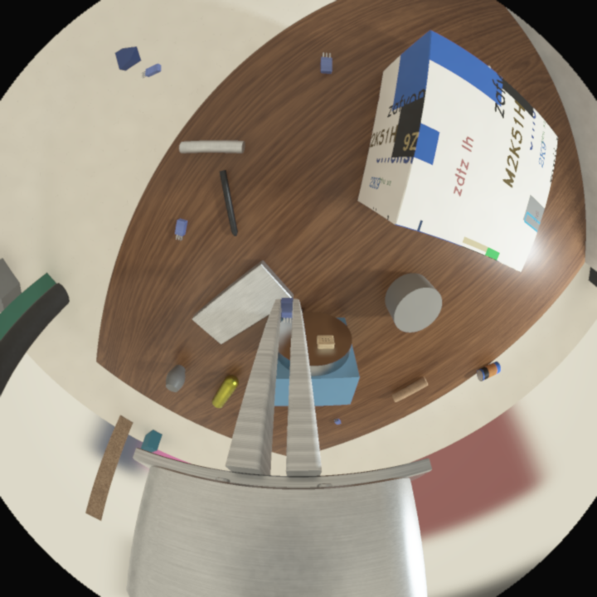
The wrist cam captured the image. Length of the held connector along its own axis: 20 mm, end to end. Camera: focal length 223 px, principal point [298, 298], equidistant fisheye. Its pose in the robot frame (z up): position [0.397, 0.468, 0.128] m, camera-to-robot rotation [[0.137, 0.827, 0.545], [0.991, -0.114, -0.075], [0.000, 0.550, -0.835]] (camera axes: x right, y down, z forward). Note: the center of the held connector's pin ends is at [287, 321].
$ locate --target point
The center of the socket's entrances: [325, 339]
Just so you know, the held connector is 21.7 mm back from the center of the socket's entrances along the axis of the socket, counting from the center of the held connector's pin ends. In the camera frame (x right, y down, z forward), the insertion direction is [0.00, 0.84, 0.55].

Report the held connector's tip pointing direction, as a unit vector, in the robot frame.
[0.99, -0.15, 0.03]
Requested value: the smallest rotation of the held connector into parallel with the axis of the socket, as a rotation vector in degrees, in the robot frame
[0, 2, 1]
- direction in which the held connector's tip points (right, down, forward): [-0.01, 0.85, 0.53]
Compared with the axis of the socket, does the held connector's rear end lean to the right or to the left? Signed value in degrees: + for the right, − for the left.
0.8
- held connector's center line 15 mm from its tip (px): [287, 305]
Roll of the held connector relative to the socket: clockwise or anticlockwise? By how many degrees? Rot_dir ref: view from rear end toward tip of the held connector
Can't tell exactly from this view: probably between 6.0° clockwise and 44.0° anticlockwise. A closer look or another angle would help.
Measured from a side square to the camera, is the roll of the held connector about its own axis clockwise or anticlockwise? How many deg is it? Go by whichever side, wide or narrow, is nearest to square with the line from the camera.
Hard to tell from this view: probably between 28.0° clockwise and 22.0° anticlockwise. I'd look again from closer, or from another side.
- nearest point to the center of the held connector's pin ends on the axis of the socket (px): [327, 320]
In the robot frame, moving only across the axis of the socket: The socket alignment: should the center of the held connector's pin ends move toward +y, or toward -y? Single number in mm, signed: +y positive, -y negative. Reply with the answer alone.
32
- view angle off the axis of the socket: 46.4°
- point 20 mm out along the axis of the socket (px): [327, 321]
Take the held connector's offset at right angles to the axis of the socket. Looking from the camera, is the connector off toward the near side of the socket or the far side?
Near side
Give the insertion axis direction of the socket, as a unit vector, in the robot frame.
[0.99, -0.14, 0.00]
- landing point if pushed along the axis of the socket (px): [288, 341]
